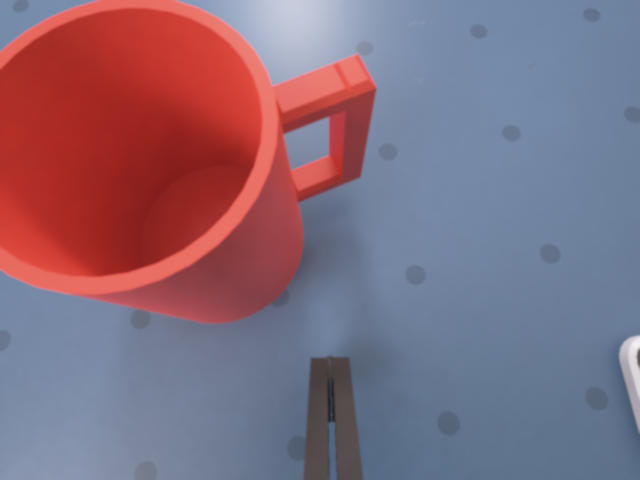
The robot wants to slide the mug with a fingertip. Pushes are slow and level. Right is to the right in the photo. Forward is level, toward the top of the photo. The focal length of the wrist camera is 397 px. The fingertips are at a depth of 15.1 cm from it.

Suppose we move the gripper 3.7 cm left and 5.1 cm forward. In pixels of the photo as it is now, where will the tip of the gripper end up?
(241, 246)

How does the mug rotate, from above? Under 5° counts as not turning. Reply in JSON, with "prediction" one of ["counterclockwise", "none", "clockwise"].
{"prediction": "none"}
